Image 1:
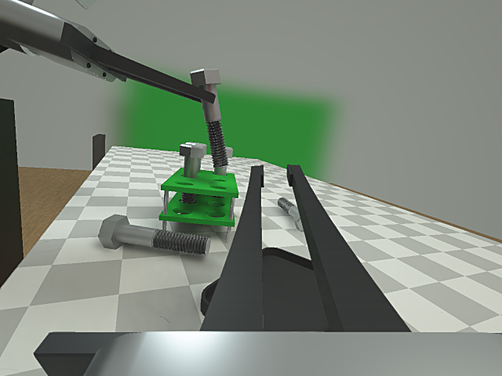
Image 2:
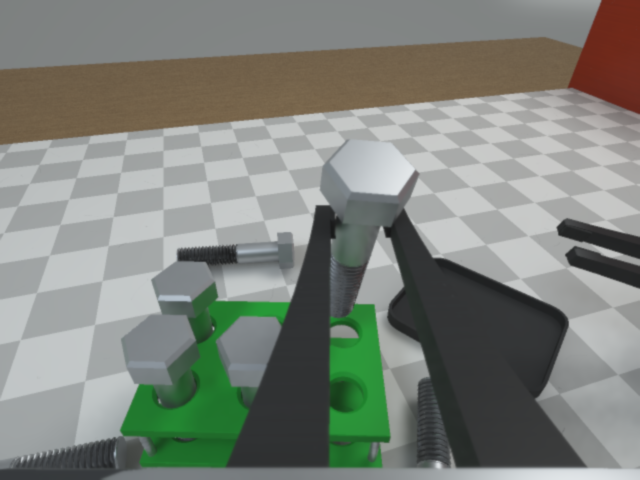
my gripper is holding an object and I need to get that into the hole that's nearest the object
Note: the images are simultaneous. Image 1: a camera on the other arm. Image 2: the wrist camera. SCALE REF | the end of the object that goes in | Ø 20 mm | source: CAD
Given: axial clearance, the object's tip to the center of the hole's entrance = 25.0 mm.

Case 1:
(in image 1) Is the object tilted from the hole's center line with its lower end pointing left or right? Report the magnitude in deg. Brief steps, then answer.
Lower end at (221, 166)
50 mm back along its center line: (214, 125)
If it were straight, that would be at (225, 125)
The difference has a component of 11.6 px left
At about 0.85 px/mm, that's 11.6 / 0.85 = 13.6 mm
Its rear end leans asin(13.6 / 50) = 16° that way, so its lower end points right
Answer: right, 16°

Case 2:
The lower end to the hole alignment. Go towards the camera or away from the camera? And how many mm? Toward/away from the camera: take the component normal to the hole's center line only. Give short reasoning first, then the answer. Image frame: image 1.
Image 1: lower end at (221, 166), hole at (218, 186)
Image 2: lower end at (337, 303), hole at (342, 331)
Let g be the gap along the axis, d the offset away from image 1's camera, and s the offset to the right in image 1
s ≈ 0.3 mm
In image 1 it looks 25.3 mm out along the axis: 0.98 g + 0.22 d = 25.3
In image 2 it looks -4.2 mm across the axis (right is positive): -1.0 d - 0.08 s = -4.2
Solving: g = 24.9 mm, d = 4.2 mm
Answer: towards, 4.2 mm

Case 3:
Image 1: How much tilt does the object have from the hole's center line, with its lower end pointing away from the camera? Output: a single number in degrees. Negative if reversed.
4
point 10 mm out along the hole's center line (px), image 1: (219, 178)
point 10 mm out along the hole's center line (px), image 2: (343, 321)
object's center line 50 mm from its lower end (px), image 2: (349, 255)
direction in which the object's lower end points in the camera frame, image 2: [-0.08, 0.59, 0.81]
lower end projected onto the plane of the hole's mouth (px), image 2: (335, 331)
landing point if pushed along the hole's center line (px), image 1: (218, 185)

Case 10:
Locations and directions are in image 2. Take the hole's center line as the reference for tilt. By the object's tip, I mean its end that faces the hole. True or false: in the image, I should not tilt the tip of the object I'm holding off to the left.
True
